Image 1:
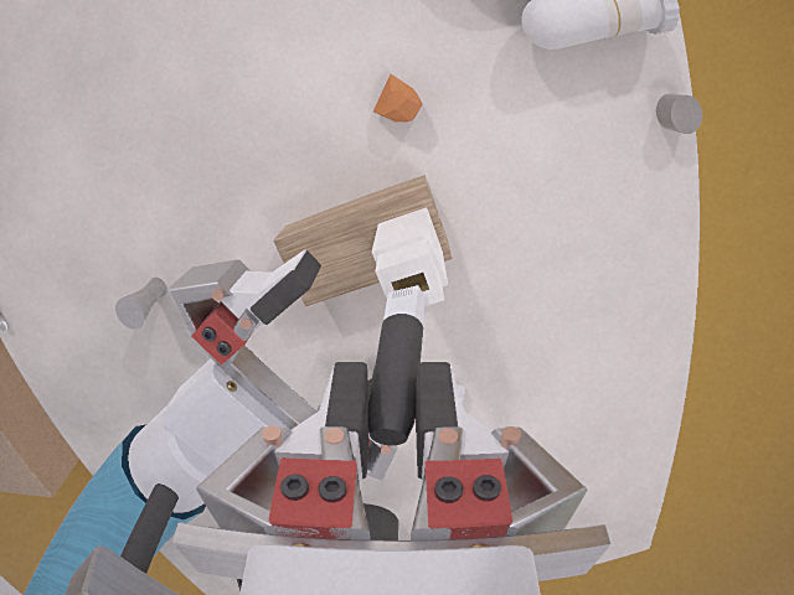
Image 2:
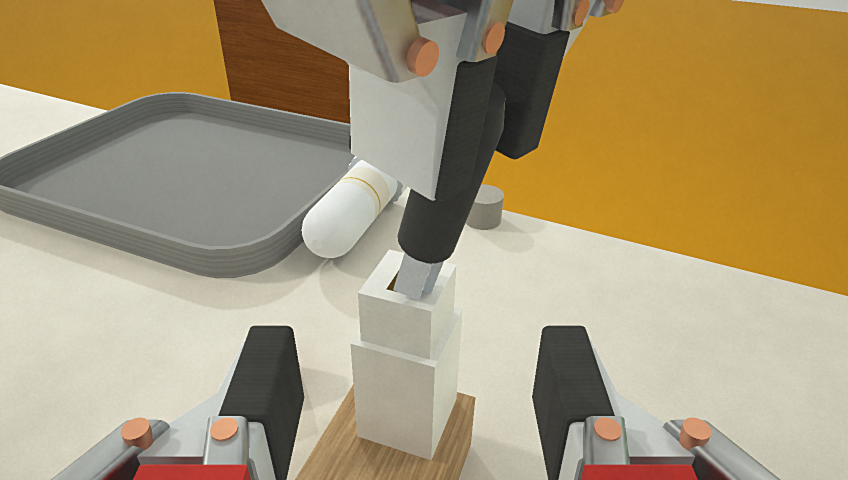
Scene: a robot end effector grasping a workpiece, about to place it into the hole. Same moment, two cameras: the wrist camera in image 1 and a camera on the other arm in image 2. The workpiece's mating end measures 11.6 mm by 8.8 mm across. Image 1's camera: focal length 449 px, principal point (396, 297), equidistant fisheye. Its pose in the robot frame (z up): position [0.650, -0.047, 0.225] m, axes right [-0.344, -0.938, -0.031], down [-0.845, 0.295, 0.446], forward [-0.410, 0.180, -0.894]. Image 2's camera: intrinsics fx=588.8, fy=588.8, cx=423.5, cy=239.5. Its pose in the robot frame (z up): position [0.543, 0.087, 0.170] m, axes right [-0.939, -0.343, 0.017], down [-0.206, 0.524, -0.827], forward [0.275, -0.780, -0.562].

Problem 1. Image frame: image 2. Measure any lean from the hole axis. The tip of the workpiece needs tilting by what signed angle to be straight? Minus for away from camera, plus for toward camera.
+16°
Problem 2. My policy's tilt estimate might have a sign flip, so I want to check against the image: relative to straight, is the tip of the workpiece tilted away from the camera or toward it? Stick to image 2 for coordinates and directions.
The tip is tilted away from the camera.
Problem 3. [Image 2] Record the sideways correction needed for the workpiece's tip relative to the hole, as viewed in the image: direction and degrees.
Right, 11°
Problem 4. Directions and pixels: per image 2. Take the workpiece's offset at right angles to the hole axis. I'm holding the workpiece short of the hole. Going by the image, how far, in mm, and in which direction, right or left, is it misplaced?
1.2 mm, right
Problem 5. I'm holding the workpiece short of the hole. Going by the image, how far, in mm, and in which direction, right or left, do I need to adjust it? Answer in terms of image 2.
1.2 mm, left
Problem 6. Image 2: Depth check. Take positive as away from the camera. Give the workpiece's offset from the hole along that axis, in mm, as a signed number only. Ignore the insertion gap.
-2.7
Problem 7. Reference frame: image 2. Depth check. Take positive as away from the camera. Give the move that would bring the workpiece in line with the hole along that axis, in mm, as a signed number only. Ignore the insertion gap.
+2.7
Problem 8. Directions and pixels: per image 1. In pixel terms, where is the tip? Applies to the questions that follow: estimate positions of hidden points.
(406, 294)
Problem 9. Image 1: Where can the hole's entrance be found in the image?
(410, 285)
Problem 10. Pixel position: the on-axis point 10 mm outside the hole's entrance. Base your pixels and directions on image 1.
(410, 298)
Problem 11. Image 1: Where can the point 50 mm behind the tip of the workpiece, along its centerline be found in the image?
(391, 417)
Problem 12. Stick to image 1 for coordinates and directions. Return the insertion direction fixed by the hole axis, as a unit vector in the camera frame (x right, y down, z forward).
[0.03, -0.45, 0.89]
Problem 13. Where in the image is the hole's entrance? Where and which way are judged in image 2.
(408, 278)
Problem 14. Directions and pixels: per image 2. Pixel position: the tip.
(413, 278)
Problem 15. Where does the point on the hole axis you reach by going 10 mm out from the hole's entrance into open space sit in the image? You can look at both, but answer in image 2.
(408, 246)
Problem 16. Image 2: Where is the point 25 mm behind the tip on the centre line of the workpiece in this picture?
(436, 211)
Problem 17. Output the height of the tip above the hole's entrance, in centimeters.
0.20 cm
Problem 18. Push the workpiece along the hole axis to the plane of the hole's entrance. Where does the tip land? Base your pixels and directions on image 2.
(413, 284)
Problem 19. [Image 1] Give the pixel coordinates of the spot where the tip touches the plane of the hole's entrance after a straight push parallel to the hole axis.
(406, 292)
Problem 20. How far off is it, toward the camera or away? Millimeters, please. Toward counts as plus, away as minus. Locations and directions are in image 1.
-2.6 mm
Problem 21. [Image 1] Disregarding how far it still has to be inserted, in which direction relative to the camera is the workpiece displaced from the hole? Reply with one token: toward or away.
away
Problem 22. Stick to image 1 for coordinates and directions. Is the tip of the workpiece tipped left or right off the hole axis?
Right
